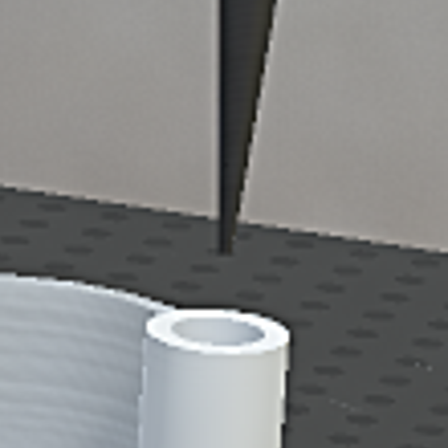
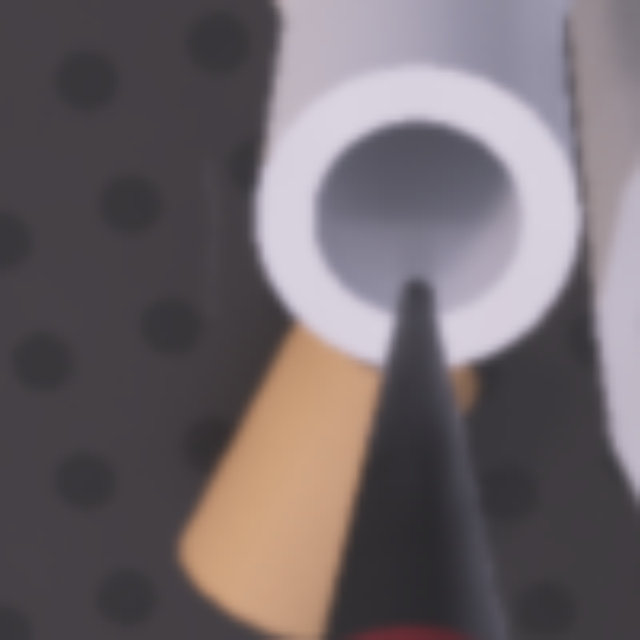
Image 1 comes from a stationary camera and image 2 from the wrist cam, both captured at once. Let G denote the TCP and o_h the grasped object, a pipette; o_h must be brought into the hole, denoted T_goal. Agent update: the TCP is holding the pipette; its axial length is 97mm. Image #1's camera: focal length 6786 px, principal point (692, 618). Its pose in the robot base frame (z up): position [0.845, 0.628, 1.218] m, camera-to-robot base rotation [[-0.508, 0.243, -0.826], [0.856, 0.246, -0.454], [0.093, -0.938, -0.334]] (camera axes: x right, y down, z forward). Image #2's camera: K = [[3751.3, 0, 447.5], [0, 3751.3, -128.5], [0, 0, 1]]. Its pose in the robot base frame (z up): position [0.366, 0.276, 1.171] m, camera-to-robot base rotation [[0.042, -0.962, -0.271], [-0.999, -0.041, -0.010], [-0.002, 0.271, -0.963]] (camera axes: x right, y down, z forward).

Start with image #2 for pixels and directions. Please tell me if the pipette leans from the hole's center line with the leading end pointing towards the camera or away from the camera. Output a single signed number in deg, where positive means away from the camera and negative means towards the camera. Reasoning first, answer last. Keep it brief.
Leading end at (416, 294)
20 mm back along its center line: (414, 517)
If it were straight, that would be at (411, 499)
The difference has a component of 18.1 px away from the camera
At about 24.76 px/mm, that's 18.1 / 24.76 = 0.7 mm
Its rear end leans asin(0.7 / 20) = 2° that way, so its leading end points towards the camera
Answer: -2
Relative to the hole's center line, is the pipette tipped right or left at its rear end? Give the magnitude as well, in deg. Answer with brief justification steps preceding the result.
Leading end at (416, 294)
20 mm back along its center line: (414, 517)
If it were straight, that would be at (411, 499)
The difference has a component of 3.8 px right
At about 27.02 px/mm, that's 3.8 / 27.02 = 0.1 mm
Its rear end leans asin(0.1 / 20) = 0° that way
Answer: 0 degrees
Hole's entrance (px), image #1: (217, 331)
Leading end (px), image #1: (224, 253)
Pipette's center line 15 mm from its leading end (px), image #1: (237, 105)
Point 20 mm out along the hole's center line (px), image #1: (231, 137)
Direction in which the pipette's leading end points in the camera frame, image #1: [-0.11, 0.95, 0.30]
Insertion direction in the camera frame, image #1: [-0.09, 0.94, 0.33]
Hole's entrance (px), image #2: (418, 219)
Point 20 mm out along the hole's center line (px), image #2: (413, 404)
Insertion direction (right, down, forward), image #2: [0.00, -0.27, 0.96]
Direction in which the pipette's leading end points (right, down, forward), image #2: [0.00, -0.31, 0.95]
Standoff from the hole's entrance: 8.0 mm
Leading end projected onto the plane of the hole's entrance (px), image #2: (418, 225)
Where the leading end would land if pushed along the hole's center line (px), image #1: (219, 330)
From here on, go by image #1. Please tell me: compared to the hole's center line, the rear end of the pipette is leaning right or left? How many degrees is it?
1 degree right
